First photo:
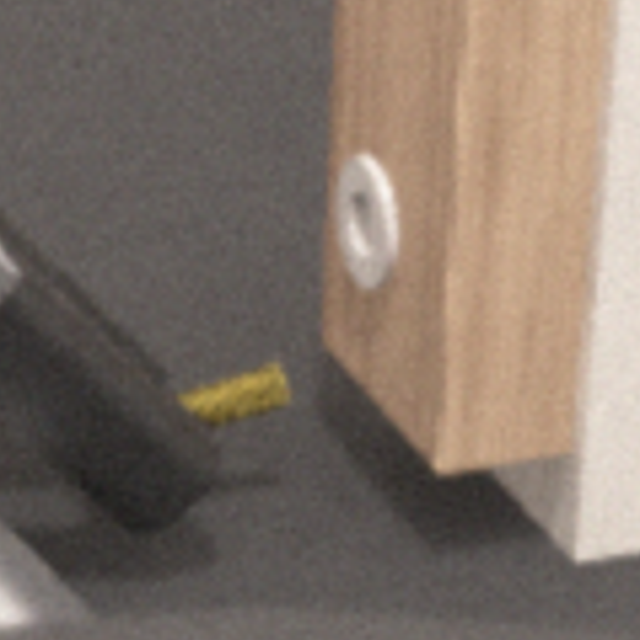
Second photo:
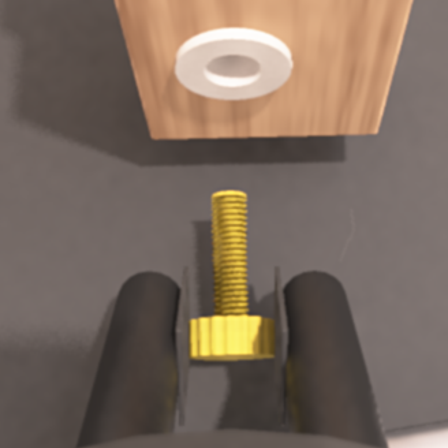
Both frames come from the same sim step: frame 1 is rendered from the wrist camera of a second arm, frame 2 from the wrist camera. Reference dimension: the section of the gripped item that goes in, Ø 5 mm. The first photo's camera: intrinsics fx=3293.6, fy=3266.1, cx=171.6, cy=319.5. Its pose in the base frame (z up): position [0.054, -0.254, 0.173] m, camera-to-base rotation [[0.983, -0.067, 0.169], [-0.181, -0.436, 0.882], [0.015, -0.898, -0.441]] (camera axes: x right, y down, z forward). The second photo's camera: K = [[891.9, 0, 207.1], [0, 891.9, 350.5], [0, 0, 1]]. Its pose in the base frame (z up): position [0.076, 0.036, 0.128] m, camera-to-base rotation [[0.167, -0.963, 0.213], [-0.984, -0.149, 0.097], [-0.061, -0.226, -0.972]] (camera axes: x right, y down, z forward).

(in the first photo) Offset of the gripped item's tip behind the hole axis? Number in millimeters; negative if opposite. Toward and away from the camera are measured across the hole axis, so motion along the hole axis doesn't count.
9.7

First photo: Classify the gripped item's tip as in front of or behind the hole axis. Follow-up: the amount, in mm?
9.7 mm behind

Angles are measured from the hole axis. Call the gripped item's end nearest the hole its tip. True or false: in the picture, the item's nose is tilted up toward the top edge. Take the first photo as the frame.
True

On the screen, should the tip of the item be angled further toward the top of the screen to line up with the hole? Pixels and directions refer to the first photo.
No

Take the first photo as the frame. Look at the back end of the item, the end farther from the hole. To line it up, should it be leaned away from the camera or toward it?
Toward it

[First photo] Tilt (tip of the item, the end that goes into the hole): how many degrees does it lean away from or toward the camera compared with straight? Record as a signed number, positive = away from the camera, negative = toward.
-3.6°

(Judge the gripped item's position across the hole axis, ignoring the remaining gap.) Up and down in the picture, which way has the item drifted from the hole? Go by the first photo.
Down

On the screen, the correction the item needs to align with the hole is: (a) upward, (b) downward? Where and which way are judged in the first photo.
(a) upward

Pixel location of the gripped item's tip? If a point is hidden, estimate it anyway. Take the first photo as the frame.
(279, 386)

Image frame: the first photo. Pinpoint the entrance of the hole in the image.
(361, 223)

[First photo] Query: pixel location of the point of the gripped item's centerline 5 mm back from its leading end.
(235, 399)

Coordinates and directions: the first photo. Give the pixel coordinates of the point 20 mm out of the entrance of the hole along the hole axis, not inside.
(180, 248)

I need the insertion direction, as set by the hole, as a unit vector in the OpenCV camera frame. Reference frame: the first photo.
[0.94, -0.14, 0.31]

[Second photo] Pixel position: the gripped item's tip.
(228, 195)

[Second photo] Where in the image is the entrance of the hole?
(233, 70)

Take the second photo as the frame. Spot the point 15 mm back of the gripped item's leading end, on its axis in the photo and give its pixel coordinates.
(230, 303)

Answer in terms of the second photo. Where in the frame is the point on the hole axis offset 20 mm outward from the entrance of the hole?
(233, 228)

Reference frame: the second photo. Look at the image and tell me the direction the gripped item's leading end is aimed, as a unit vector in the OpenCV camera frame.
[-0.02, -1.00, 0.07]

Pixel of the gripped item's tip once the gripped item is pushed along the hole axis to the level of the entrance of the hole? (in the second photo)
(228, 141)

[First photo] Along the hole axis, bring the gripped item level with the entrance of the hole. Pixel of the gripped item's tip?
(350, 375)

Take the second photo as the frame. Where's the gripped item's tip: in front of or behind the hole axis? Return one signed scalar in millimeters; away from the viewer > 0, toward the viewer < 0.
18.5

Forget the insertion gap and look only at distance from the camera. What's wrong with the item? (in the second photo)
Too far from the camera.

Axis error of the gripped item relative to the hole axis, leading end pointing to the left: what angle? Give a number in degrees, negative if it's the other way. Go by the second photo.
1.0
